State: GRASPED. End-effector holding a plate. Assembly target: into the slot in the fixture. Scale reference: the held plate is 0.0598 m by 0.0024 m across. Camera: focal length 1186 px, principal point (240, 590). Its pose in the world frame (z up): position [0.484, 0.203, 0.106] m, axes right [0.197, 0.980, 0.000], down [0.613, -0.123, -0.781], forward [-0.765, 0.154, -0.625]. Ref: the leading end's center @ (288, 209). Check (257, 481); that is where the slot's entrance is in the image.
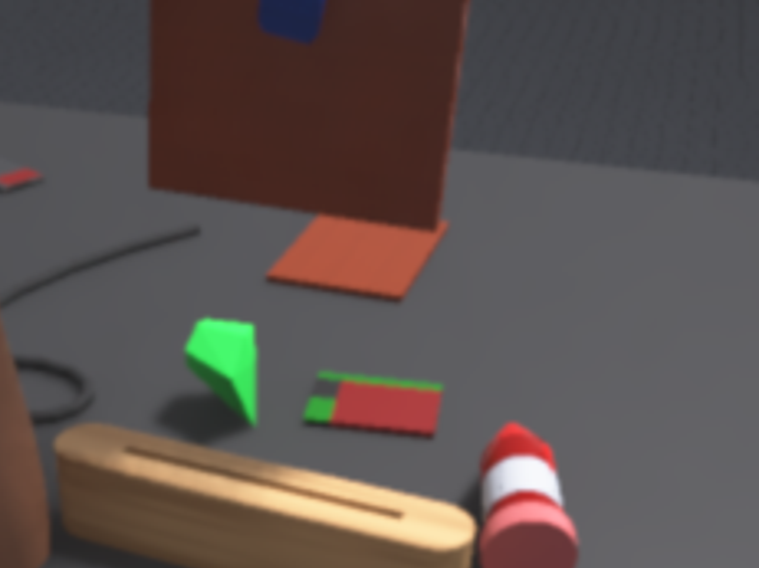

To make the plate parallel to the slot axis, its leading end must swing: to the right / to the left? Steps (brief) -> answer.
Leading end at (288, 209)
20 mm back along its center line: (295, 99)
If it were straight, that would be at (290, 102)
The difference has a component of 4.7 px to the right
At about 5.41 px/mm, that's 4.7 / 5.41 = 0.9 mm
Its upper end leans asin(0.9 / 20) = 3° that way, so its leading end points to the left
=> right

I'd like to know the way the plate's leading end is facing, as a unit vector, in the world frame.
[0.11, -0.07, -0.99]

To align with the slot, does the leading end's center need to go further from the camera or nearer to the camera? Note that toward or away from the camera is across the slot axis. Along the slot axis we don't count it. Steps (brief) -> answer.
Leading end at (288, 209), slot at (257, 481)
Gap along the axis ≈ 44.4 mm
Pushed straight in, it lands at (282, 408)
Its miss has a component of 72.9 px further from the camera
Scale that way ≈ 2.53 px/mm
Offset = 72.9 / 2.53 = 28.8 mm
=> nearer

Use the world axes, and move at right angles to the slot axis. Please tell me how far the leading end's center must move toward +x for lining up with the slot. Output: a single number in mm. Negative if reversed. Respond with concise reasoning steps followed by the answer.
Move to the right ≈ -4.9 mm, along [0.23, 0.97, 0.00]
Move further from the camera ≈ -28.8 mm, along [-0.97, 0.23, 0.00]
x: -4.9 × 0.23 + -28.8 × -0.97 = 26.8 mm
=> 26.8

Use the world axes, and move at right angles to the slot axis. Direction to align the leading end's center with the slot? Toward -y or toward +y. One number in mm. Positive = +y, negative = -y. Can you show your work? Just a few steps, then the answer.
Move to the right ≈ -4.9 mm, along [0.23, 0.97, 0.00]
Move further from the camera ≈ -28.8 mm, along [-0.97, 0.23, 0.00]
y: -4.9 × 0.97 + -28.8 × 0.23 = -11.4 mm
=> -11.4

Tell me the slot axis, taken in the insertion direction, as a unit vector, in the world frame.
[0.00, 0.00, -1.00]

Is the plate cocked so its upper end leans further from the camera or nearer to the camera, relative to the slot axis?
further

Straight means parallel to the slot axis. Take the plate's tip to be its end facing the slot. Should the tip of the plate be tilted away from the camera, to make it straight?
Yes

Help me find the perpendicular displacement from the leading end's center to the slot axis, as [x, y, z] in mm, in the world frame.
[26.9, -11.3, 0.0]

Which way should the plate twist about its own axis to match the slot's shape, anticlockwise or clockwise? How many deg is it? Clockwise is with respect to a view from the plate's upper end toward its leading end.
0 deg
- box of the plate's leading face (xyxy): [148, 186, 437, 233]
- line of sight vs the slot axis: 57 deg
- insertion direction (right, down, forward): [0.00, 0.78, 0.62]
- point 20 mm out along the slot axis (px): (258, 392)
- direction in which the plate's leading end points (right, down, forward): [-0.05, 0.85, 0.52]
